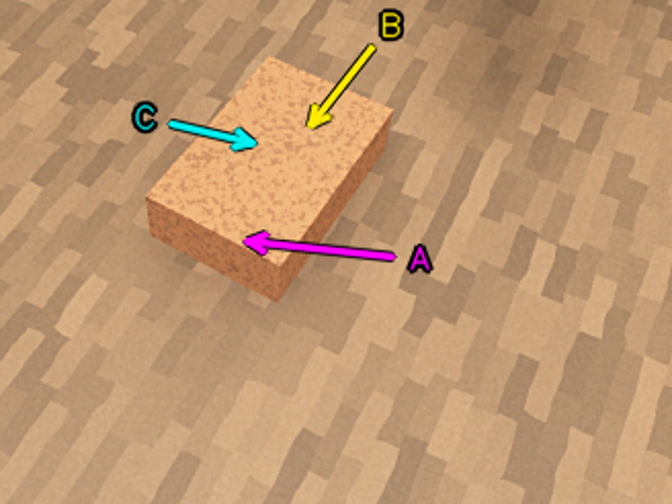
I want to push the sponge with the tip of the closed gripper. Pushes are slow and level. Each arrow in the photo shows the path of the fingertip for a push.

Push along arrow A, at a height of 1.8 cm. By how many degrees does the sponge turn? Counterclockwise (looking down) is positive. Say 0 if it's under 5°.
-22
